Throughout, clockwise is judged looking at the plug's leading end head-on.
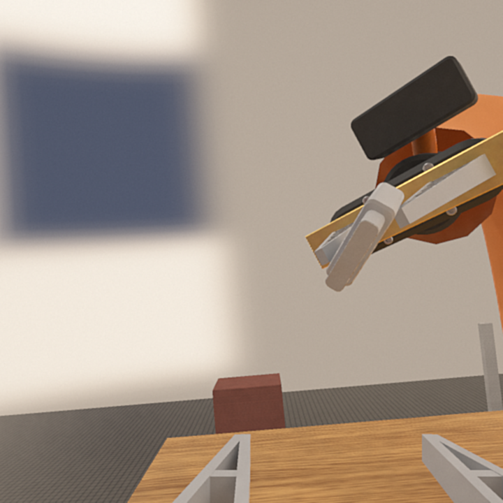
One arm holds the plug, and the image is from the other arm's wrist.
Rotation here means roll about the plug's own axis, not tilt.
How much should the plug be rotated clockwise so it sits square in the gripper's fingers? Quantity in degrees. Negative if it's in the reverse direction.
31
